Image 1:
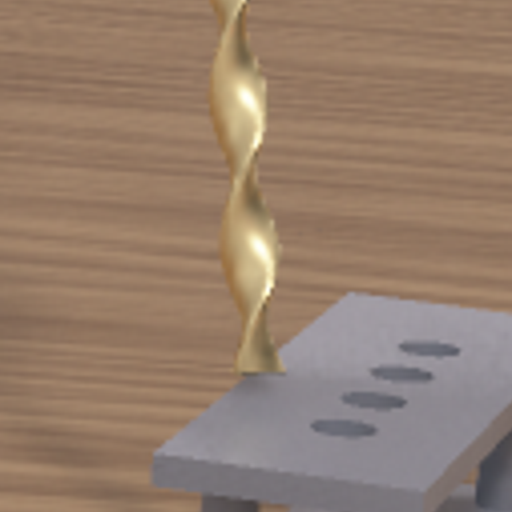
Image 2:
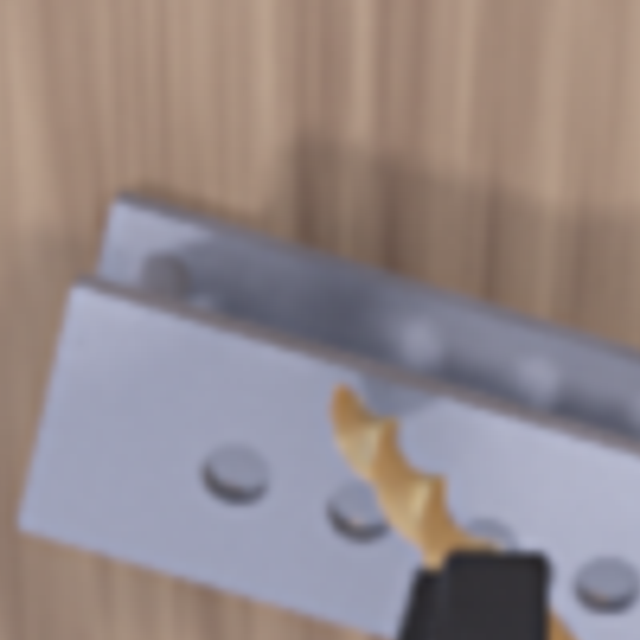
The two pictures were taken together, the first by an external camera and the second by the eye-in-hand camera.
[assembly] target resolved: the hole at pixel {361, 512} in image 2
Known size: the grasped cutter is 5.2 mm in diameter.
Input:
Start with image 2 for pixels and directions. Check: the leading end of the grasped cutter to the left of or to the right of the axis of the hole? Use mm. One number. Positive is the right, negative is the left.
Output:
-2.4

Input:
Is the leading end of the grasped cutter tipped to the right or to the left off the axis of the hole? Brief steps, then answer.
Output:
Leading end at (352, 411)
20 mm back along its center line: (418, 499)
If it were straight, that would be at (323, 537)
The difference has a component of 84.7 px to the right
At about 13.95 px/mm, that's 84.7 / 13.95 = 6.1 mm
Its rear end leans asin(6.1 / 20) = 18° that way, so its leading end points to the left
Answer: left

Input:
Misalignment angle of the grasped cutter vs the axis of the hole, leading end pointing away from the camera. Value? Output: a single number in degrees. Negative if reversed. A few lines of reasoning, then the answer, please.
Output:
Leading end at (352, 411)
20 mm back along its center line: (418, 499)
If it were straight, that would be at (323, 537)
The difference has a component of 48.7 px nearer to the camera
At about 12.11 px/mm, that's 48.7 / 12.11 = 4.0 mm
Its rear end leans asin(4.0 / 20) = 12° that way, so its leading end points further from the camera
Answer: +12

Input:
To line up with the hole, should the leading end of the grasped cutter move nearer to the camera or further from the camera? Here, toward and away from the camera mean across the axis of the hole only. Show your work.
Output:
Image 2: leading end at (352, 411), hole at (361, 512)
Image 1: leading end at (258, 373), hole at (373, 400)
Let g be the gap along the axis, d the offset away from image 2's camera, and s the offset to the right in image 2
s ≈ -2.4 mm
In image 2 it looks -7.6 mm out along the axis: 0.5 g + 0.87 d + 0.01 s = -7.6
In image 1 it looks 1.5 mm out along the axis: 0.97 g - 0.03 d + 0.24 s = 1.5
Solving: g = 1.8 mm, d = -9.8 mm
Answer: further

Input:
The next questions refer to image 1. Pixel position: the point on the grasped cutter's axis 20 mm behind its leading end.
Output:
(241, 147)

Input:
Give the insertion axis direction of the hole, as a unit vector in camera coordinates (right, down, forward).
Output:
[-0.08, 0.98, 0.21]

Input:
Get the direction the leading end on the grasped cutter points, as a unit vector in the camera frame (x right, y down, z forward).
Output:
[0.08, 0.99, -0.13]

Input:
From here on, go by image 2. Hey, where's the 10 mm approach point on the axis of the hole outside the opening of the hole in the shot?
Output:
(348, 574)

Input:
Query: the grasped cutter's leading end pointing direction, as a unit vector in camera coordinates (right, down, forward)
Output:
[-0.25, -0.42, 0.87]

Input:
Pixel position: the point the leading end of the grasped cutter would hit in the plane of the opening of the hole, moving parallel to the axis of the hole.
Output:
(354, 400)

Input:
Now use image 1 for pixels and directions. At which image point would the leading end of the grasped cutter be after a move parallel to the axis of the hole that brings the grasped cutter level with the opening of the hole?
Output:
(257, 394)
